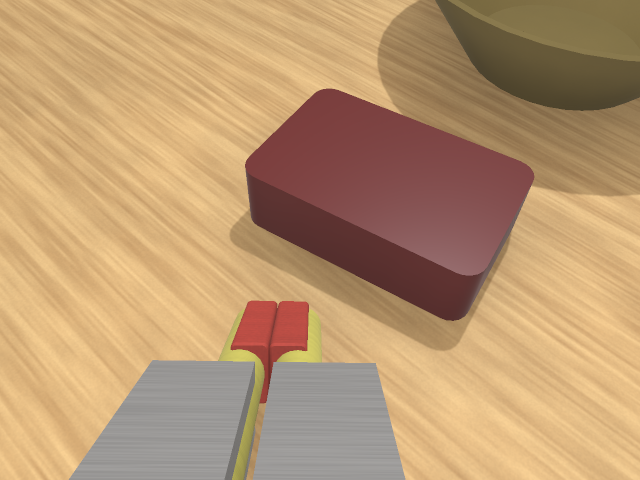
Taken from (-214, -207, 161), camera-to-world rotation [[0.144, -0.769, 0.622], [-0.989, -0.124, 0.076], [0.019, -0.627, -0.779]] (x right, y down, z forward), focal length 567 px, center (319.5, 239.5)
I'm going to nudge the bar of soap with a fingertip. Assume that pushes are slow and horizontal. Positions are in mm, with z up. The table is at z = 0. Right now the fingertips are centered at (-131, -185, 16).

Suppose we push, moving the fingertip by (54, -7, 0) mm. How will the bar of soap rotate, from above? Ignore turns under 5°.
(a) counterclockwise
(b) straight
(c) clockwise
c
